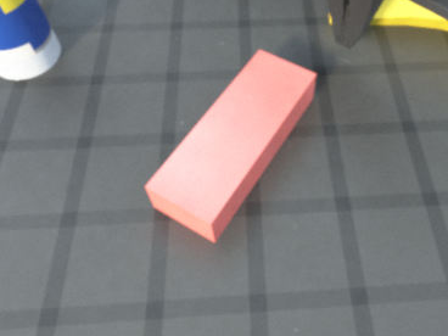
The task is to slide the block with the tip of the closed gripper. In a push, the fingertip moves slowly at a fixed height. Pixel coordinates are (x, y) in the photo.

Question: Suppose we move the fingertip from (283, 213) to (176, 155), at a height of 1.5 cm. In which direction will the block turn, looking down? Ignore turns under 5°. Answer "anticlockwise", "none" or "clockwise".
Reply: clockwise
